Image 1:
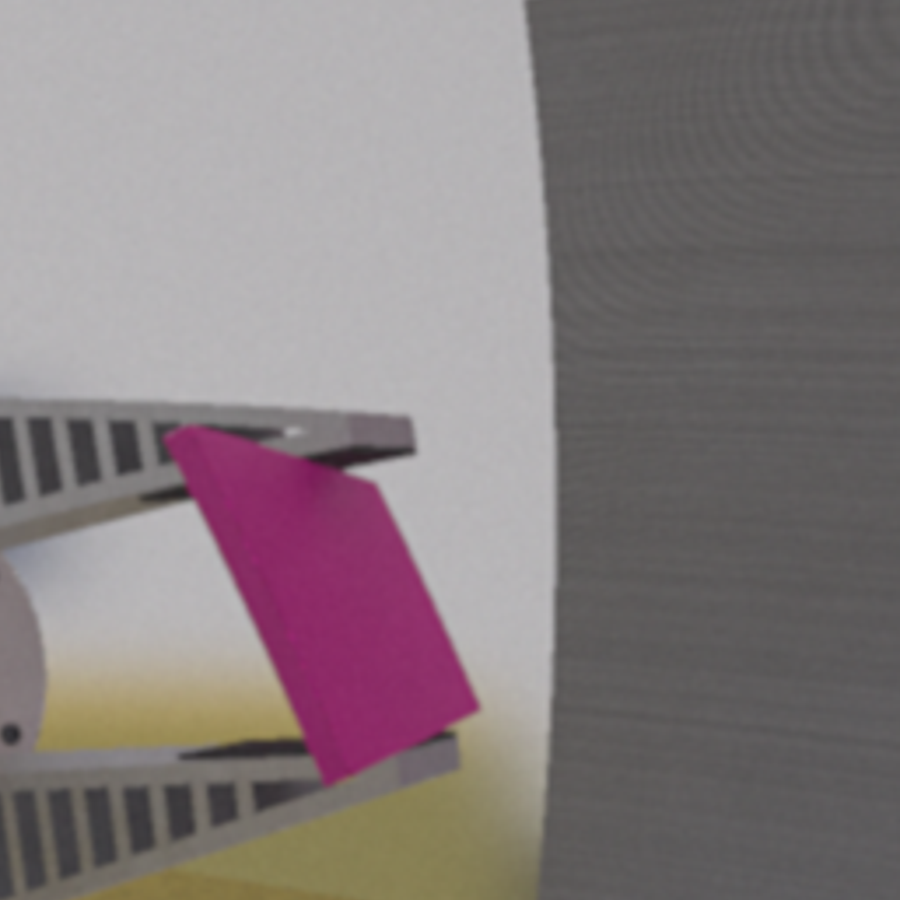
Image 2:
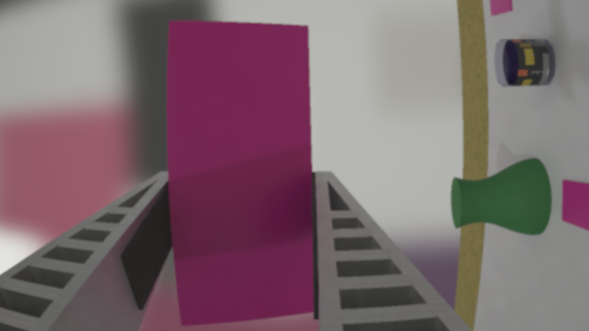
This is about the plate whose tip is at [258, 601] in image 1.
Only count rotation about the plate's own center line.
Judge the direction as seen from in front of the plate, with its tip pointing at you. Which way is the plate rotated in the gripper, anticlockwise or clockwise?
anticlockwise

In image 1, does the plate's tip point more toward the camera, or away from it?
toward
